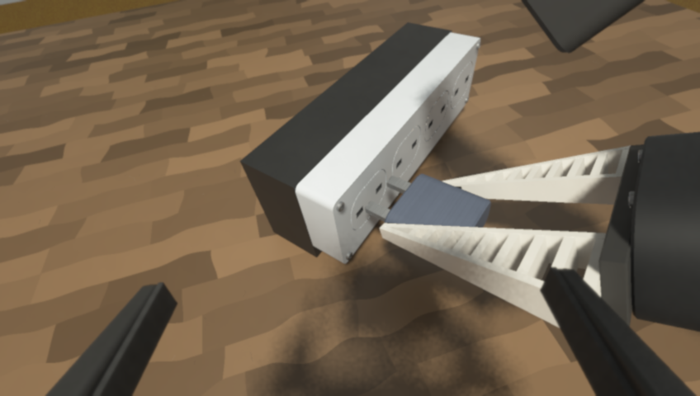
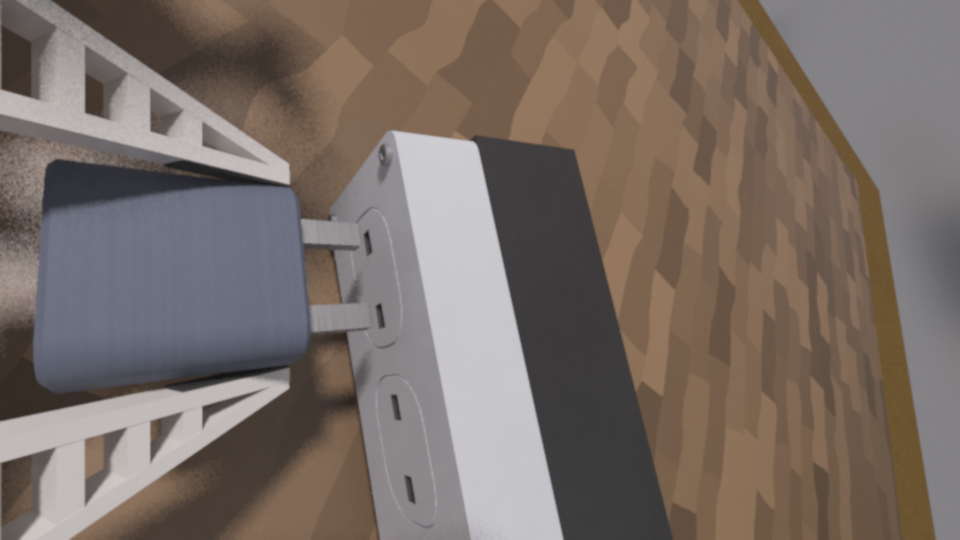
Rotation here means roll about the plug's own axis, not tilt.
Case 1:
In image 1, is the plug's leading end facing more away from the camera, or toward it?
away
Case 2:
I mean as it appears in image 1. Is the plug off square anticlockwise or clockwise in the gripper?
anticlockwise
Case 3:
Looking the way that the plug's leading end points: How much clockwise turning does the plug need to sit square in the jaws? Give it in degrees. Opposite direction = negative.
18
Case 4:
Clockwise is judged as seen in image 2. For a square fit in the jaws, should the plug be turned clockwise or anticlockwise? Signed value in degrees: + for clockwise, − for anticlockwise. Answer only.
18
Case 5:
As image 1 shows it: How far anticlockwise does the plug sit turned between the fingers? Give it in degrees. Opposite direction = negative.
18
